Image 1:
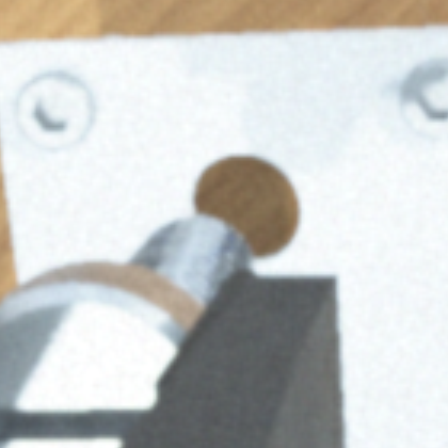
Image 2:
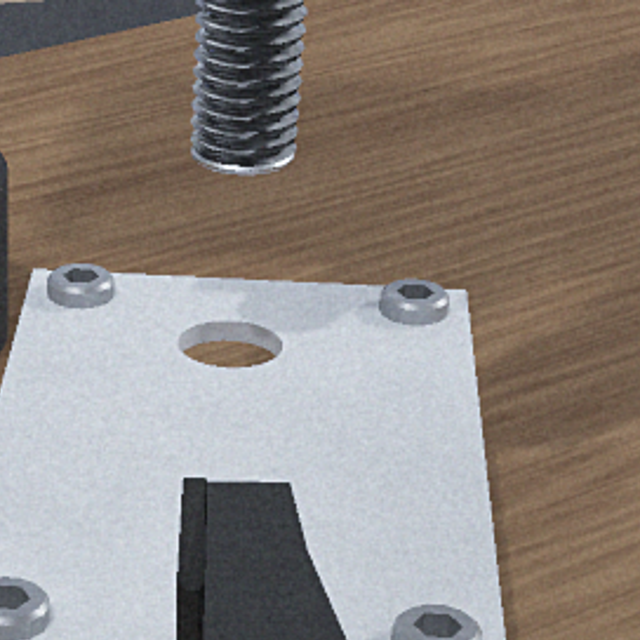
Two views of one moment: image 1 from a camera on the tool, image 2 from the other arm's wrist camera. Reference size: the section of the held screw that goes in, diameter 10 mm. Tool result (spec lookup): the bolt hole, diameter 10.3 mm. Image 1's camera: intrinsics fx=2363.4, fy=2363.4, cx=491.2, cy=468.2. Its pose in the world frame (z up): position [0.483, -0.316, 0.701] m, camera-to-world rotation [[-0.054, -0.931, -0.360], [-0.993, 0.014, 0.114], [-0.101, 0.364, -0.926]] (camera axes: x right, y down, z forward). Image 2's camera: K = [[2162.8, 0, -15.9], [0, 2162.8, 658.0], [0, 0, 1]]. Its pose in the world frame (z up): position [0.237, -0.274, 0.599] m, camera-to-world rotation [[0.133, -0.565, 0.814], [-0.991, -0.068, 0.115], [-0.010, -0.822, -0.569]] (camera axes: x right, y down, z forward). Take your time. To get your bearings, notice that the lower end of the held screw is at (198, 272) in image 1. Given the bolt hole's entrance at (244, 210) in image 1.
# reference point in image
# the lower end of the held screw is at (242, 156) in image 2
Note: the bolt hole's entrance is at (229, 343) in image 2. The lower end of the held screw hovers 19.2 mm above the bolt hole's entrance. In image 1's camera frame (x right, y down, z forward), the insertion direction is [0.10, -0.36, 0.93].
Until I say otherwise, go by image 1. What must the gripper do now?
It's lined up and straight, so push it straight in.
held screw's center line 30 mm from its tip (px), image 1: (103, 398)
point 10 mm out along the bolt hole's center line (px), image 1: (220, 241)
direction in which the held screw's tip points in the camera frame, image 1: [0.10, -0.37, 0.93]
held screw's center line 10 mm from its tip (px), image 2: (248, 50)
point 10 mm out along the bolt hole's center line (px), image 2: (235, 248)
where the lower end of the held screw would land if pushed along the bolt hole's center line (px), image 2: (231, 343)
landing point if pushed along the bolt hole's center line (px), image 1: (245, 209)
